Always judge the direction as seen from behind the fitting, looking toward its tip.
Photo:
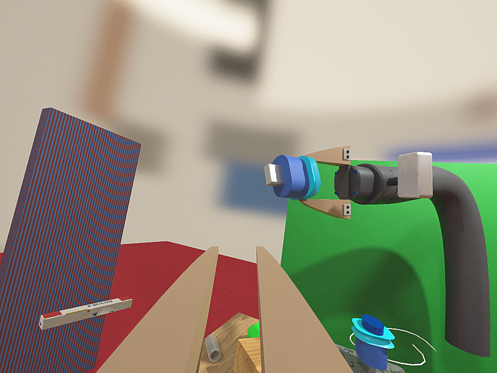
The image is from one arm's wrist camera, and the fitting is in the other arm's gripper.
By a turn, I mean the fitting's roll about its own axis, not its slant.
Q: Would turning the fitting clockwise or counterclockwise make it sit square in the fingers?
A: Counterclockwise
